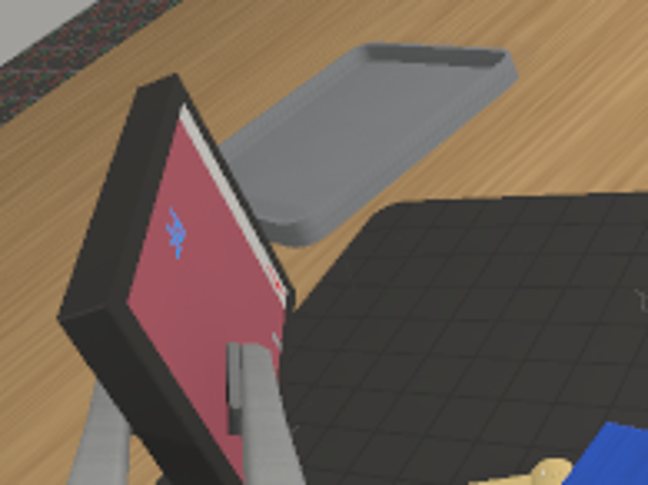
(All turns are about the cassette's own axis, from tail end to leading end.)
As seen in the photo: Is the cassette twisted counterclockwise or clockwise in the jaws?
counterclockwise
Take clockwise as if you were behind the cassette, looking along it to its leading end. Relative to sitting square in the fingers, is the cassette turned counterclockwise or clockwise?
counterclockwise
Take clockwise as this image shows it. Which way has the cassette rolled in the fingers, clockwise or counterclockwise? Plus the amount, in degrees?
counterclockwise, 27°
